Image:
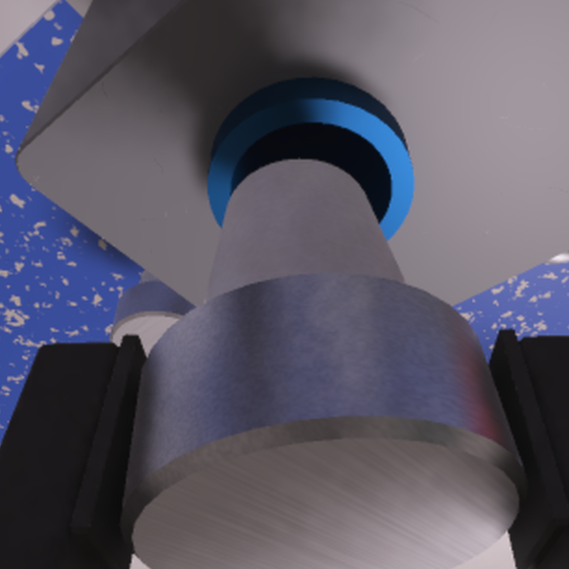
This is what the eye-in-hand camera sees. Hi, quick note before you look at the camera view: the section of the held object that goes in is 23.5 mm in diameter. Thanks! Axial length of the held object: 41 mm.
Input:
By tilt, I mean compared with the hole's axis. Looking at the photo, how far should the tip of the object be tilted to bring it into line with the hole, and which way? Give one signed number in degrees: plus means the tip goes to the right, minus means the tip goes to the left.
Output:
2°
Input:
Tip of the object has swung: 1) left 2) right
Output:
1
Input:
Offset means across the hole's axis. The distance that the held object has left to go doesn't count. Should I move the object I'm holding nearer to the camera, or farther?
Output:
I should move it farther.
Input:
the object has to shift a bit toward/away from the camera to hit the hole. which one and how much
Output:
away, 5 mm
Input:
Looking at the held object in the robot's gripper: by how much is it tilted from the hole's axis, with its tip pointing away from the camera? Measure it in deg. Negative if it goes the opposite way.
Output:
1
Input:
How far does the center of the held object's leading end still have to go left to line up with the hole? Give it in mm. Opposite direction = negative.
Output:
-2
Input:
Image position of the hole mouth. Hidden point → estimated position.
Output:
[311, 196]
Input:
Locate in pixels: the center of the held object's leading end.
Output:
[298, 222]
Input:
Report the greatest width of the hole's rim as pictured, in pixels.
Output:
162 px
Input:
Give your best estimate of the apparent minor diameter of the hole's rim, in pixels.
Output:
133 px
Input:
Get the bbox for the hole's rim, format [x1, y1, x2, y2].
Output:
[230, 122, 391, 256]
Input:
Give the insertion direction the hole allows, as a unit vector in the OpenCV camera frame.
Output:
[-0.05, -0.76, 0.64]
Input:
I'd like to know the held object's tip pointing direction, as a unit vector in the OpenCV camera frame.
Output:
[-0.09, -0.75, 0.65]
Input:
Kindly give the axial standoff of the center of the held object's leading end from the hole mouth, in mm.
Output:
12 mm
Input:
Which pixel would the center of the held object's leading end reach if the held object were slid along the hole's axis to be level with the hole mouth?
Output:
[296, 167]
